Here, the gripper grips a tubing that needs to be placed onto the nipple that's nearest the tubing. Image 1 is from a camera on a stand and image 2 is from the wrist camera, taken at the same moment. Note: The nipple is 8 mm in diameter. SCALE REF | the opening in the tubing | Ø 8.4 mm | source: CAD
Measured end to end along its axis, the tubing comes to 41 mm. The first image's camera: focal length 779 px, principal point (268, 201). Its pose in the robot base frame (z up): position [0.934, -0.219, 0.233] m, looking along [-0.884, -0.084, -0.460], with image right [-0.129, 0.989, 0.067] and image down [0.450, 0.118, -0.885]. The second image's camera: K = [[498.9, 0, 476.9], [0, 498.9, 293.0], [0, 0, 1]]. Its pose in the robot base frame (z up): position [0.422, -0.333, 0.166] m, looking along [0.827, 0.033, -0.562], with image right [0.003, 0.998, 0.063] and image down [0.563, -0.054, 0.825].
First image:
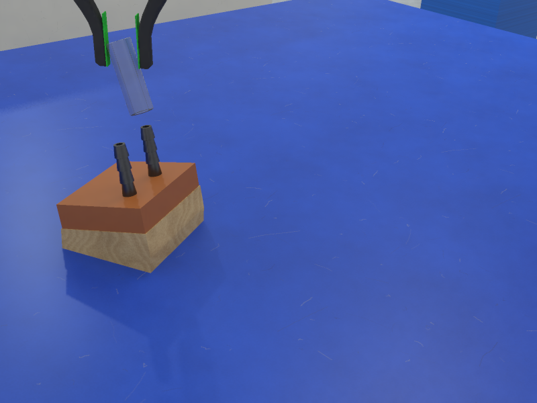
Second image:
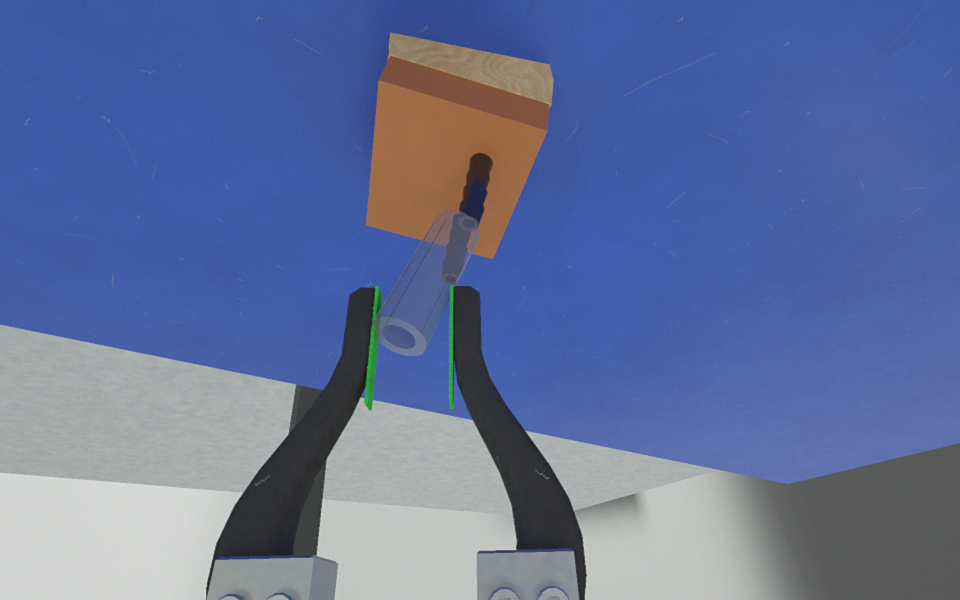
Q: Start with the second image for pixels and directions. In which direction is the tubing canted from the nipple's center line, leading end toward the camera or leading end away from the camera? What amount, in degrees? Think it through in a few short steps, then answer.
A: If it were straight, the tubing would be seen about 47° from end-on
It's seen about 44° from end-on
Its rear end leans 47 - 44 = 3° toward the camera, so its leading end points away from the camera
So: Away, 3°
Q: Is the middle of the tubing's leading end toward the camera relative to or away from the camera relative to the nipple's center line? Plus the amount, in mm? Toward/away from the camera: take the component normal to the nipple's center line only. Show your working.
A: The second image: leading end at (457, 229), nipple at (468, 223)
The first image: leading end at (141, 112), nipple at (145, 126)
Let g be the gap along the axis, d the offset away from the second image's camera, and s the offset to the right in the second image
s ≈ -3.0 mm
In the second image it looks 2.2 mm out along the axis: 0.72 g + 0.7 d + 0.01 s = 2.2
In the first image it looks 8.4 mm out along the axis: 0.96 g - 0.25 d - 0.14 s = 8.4
Solving: g = 7.2 mm, d = -4.2 mm
So: Toward, 4.2 mm
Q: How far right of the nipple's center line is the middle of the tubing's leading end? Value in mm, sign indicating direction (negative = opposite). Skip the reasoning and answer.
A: -3.0
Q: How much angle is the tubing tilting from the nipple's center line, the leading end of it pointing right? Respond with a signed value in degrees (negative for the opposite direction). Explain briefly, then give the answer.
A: Leading end at (457, 229)
30 mm back along its center line: (417, 302)
If it were straight, that would be at (438, 314)
The difference has a component of 22.4 px left
At about 4.01 px/mm, that's 22.4 / 4.01 = 5.6 mm
Its rear end leans asin(5.6 / 30) = 11° that way, so its leading end points right
So: 11
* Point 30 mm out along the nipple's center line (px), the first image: (135, 74)
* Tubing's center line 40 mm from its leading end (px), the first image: (118, 43)
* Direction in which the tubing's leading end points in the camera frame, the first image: [0.28, 0.92, 0.26]
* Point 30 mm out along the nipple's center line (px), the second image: (452, 302)
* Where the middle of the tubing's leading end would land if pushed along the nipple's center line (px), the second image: (460, 211)
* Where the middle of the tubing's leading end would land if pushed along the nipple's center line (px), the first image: (144, 124)
